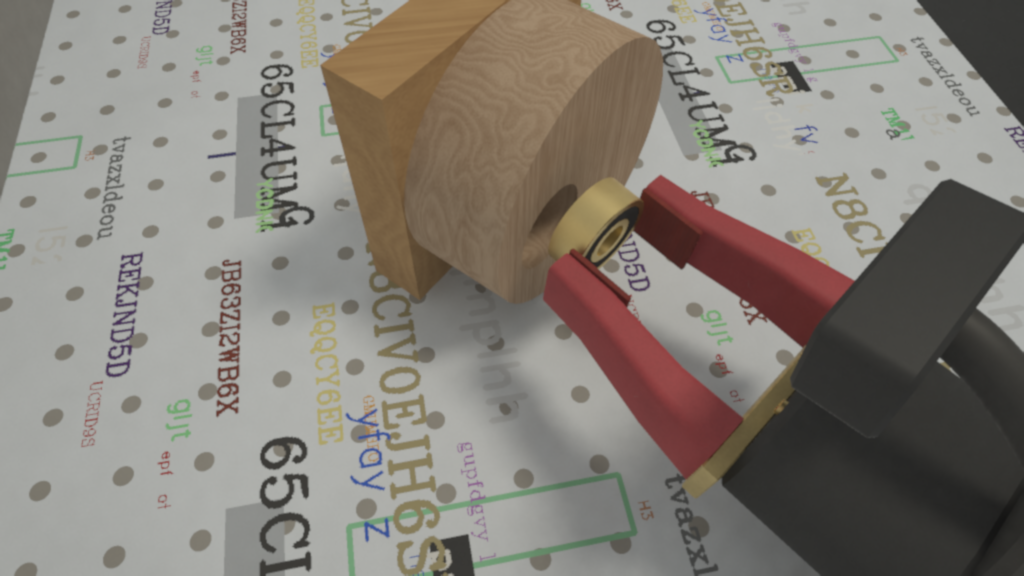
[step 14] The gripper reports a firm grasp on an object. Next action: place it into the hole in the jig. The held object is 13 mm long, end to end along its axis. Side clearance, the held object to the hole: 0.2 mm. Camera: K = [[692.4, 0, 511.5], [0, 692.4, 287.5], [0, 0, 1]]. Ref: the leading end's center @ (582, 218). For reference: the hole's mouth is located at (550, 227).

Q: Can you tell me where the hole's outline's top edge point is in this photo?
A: (574, 185)
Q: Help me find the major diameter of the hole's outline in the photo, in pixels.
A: 97 px
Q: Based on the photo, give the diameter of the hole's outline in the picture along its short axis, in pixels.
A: 31 px
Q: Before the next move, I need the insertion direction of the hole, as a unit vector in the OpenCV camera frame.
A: [-0.80, -0.51, 0.32]
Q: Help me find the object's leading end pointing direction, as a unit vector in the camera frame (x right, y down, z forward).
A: [-0.70, -0.64, 0.32]
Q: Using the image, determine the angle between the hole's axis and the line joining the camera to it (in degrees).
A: 71°
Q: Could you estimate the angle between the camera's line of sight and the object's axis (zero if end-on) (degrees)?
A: 72°
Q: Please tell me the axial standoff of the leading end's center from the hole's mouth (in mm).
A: 11.4 mm
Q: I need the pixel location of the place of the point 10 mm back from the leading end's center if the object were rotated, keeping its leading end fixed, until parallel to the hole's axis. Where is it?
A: (606, 231)
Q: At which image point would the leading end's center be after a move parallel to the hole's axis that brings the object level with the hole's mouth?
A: (557, 203)
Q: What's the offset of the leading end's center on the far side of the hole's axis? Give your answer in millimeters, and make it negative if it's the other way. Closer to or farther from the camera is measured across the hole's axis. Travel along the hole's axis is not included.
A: -6.8
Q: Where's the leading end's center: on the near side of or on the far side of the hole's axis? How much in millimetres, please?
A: near side, 6.8 mm
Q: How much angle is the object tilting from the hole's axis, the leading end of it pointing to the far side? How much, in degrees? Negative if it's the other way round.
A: 2
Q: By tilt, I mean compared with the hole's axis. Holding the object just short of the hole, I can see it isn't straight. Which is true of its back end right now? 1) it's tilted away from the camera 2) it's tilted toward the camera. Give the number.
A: 2
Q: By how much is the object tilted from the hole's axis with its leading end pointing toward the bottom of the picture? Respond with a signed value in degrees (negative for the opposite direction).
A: -9
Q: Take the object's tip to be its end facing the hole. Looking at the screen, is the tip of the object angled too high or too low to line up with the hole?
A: Too high
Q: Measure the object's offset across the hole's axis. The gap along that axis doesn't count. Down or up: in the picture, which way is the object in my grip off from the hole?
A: up
